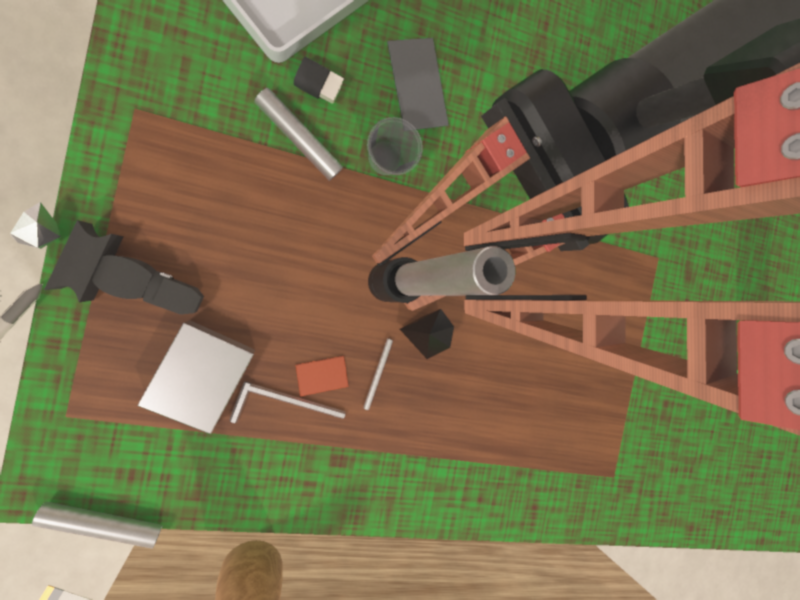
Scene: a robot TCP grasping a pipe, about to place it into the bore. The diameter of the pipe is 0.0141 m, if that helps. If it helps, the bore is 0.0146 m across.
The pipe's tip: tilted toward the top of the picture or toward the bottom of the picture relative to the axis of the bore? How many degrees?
0°
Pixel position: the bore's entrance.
(405, 279)
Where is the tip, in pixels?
(410, 279)
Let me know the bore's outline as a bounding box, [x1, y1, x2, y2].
[389, 263, 420, 295]
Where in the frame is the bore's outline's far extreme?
(420, 278)
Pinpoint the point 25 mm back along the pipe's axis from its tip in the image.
(432, 277)
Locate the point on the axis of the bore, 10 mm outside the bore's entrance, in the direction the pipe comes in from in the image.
(412, 279)
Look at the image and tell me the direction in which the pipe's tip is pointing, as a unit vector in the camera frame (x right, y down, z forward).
[-0.34, 0.01, 0.94]
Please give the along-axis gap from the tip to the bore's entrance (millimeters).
7 mm
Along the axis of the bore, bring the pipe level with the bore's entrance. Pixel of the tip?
(405, 280)
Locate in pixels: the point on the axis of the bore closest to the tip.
(410, 279)
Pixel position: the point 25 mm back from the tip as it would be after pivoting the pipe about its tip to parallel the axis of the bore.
(432, 277)
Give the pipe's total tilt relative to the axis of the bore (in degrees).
0°
